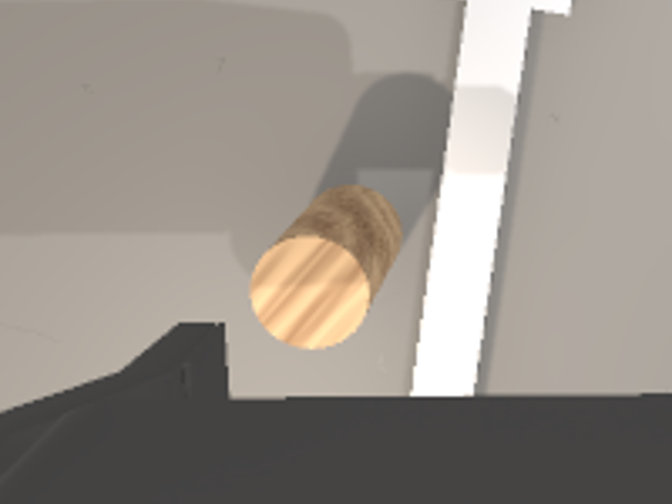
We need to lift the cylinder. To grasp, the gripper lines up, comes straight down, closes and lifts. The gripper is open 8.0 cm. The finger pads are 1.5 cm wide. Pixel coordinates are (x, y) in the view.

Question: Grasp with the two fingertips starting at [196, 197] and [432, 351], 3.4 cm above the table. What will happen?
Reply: It's held firmly, and lifts cleanly.
